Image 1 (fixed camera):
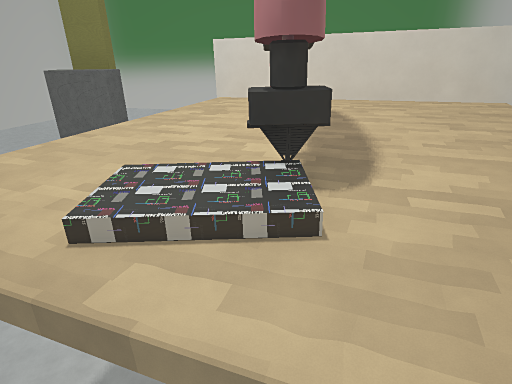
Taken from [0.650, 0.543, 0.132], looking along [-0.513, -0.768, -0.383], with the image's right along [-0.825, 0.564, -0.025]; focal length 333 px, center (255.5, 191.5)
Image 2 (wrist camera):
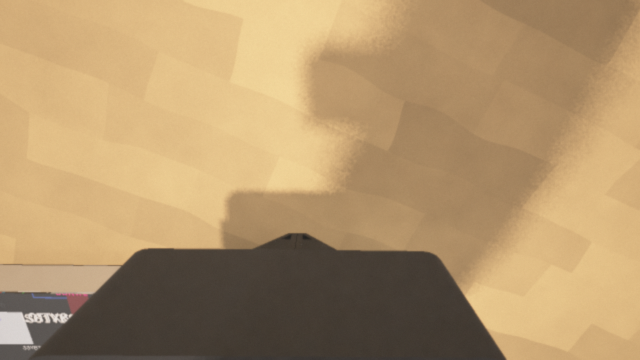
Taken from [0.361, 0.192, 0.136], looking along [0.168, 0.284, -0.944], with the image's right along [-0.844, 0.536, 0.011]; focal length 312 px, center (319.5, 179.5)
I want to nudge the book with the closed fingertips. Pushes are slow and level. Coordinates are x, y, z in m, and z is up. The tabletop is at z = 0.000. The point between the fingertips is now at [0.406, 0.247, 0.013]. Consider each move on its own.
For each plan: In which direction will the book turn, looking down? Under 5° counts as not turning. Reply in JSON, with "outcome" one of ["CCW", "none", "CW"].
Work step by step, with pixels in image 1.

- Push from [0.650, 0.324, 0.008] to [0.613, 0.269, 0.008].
Center of mass: [205, 194]
Path: [71, 265] to [110, 218]
Looking along the push, its line passes 0.073 m left of the center of mass.
Pushing on the left turns it clockwise.
Answer: {"outcome": "CW"}

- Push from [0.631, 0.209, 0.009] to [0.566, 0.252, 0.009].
Center of mass: [205, 194]
Path: [75, 200] to [158, 198]
Looking along the push, its line passes 0.002 m right of the center of mass.
That leaves almost no lever to turn it.
Answer: {"outcome": "none"}

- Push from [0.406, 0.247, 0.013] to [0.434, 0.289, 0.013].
Center of mass: [205, 194]
Path: [287, 160] to [292, 174]
Looking along the push, its line passes 0.087 m left of the center of mass.
Pushing on the left turns it clockwise.
Answer: {"outcome": "CW"}
